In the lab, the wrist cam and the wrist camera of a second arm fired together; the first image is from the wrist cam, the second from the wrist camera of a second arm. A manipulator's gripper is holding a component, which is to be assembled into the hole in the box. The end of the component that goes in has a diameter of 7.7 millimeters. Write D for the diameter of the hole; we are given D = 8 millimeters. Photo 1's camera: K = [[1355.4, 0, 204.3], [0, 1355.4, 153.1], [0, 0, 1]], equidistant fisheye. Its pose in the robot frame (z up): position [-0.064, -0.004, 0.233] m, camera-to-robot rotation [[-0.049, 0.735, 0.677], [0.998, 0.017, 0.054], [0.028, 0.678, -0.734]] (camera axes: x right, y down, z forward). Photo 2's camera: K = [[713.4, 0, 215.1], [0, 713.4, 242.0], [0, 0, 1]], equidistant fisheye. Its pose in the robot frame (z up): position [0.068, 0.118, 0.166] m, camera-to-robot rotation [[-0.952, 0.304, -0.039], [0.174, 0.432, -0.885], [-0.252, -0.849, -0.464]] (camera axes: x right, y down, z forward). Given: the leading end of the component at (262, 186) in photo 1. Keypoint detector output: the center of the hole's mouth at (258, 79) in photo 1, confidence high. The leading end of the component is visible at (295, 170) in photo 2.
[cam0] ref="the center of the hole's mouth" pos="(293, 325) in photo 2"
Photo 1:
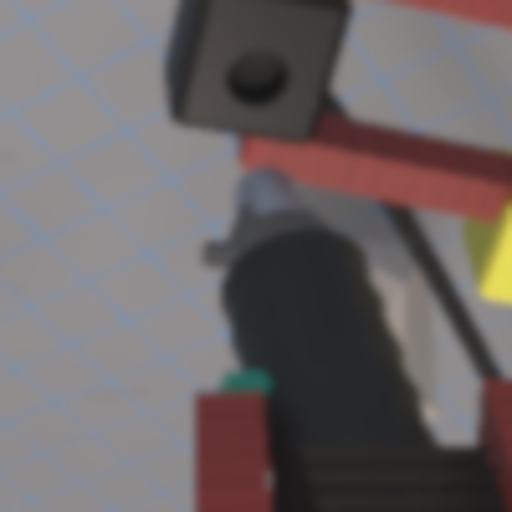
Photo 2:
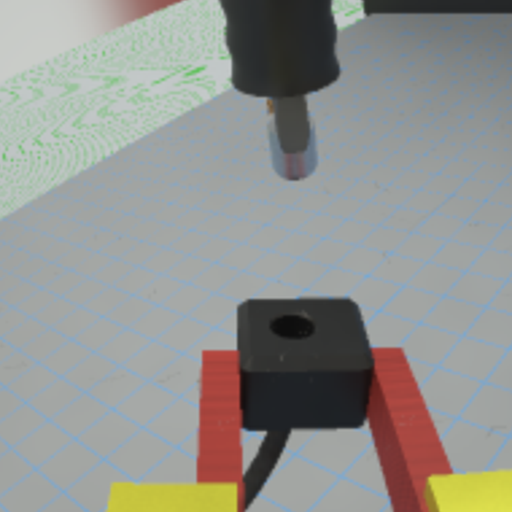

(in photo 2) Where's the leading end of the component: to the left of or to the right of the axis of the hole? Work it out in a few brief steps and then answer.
Tip at (295, 170), hole at (293, 325)
Gap along the axis ≈ 29.1 mm
Pushed straight in, it lands at (288, 315)
Its miss has a component of 4.9 px to the left
Scale that way ≈ 5.44 px/mm
Offset = 4.9 / 5.44 = 0.9 mm
=> Left
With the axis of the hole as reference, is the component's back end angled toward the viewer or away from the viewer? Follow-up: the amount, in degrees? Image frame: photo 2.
8° toward
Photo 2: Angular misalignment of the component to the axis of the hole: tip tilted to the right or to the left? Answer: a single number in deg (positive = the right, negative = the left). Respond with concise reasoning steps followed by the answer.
Tip at (295, 170)
20 mm back along its center line: (283, 58)
If it were straight, that would be at (299, 52)
The difference has a component of 15.5 px to the left
At about 6.51 px/mm, that's 15.5 / 6.51 = 2.4 mm
Its back end leans asin(2.4 / 20) = 7° that way, so its tip points to the right
=> 7
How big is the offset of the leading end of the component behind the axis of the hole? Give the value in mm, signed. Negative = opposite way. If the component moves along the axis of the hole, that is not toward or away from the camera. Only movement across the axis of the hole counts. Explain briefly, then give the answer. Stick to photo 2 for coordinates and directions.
Photo 2: tip at (295, 170), hole at (293, 325)
Photo 1: tip at (262, 186), hole at (258, 79)
Let g be the gap along the axis, d the offset away from photo 2's camera, and s the offset to the right in photo 2
s ≈ -0.9 mm
In photo 2 it looks 25.4 mm out along the axis: 0.81 g + 0.58 d = 25.4
In photo 1 it looks 12.4 mm out along the axis: 0.45 g - 0.5 d - 0.73 s = 12.4
Solving: g = 29.3 mm, d = 2.9 mm
=> 2.9
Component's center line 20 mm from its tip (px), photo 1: (301, 303)
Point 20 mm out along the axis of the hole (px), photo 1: (277, 149)
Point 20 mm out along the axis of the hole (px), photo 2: (298, 227)
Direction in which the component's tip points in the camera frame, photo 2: [0.14, 0.80, 0.58]
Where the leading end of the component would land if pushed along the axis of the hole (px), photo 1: (235, 79)
